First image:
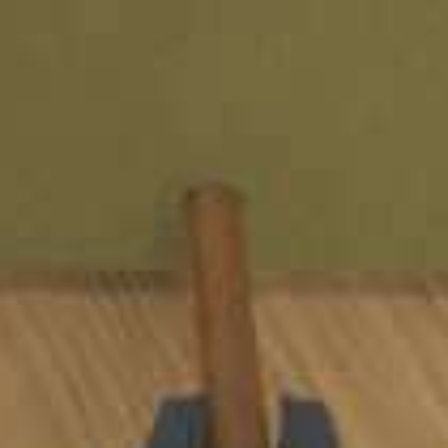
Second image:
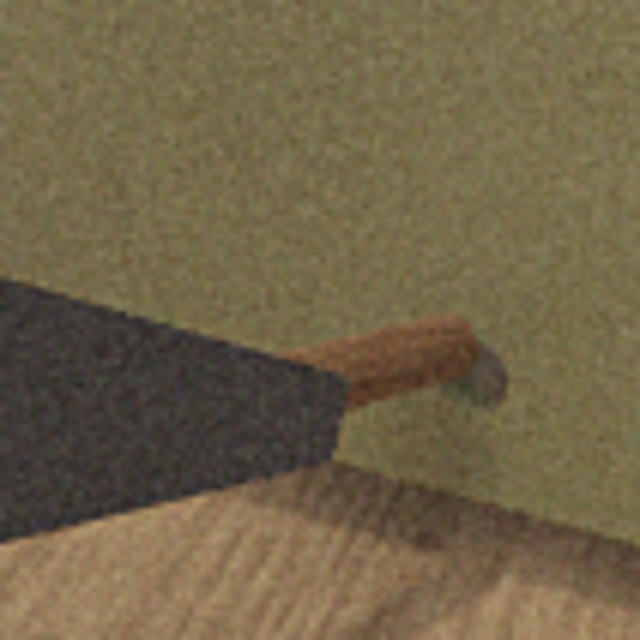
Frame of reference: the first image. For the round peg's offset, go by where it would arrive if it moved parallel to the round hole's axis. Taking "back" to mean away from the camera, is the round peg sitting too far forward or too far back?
too far forward

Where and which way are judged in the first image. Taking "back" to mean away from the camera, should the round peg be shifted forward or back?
back

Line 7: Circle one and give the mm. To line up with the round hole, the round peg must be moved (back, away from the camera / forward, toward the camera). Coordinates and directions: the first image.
Back, away from the camera, 4.6 mm

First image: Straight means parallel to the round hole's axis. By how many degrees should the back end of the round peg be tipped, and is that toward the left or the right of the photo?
5°, toward the left.

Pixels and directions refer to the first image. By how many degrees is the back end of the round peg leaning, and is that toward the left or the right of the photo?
5°, toward the right.

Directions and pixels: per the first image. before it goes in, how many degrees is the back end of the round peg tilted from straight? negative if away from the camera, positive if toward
+6°

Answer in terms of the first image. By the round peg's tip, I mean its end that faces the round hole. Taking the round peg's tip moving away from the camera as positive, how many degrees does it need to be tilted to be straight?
-6°

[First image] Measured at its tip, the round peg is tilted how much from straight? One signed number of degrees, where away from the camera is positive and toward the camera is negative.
+6°
